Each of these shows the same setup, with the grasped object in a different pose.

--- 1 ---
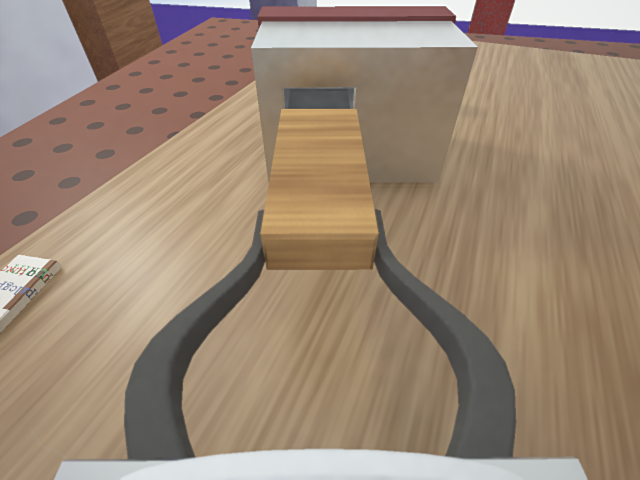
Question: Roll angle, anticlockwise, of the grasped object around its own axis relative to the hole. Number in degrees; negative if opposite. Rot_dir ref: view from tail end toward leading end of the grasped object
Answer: 0

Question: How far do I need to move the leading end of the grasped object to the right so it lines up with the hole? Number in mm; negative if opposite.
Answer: 0

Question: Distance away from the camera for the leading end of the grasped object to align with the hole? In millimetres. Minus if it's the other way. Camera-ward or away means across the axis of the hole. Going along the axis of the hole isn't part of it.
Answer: 0
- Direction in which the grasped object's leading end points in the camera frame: [0.00, -0.71, 0.71]

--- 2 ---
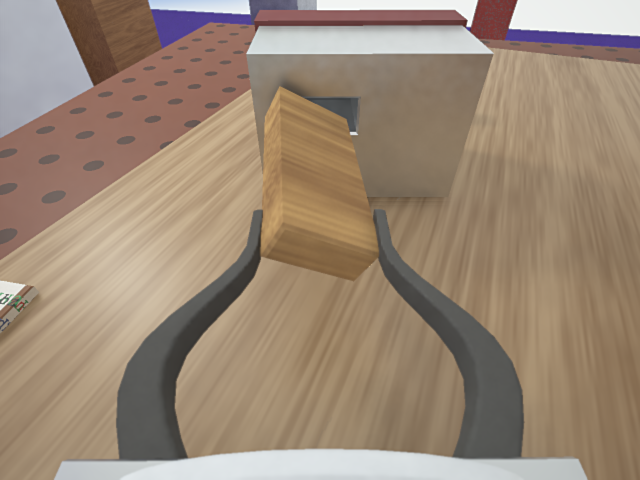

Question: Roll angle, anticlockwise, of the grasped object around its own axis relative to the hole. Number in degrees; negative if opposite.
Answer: -29

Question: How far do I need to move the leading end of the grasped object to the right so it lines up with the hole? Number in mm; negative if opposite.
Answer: 7

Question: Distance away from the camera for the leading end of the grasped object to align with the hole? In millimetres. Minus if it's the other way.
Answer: 1
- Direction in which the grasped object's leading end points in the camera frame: [-0.09, -0.75, 0.66]
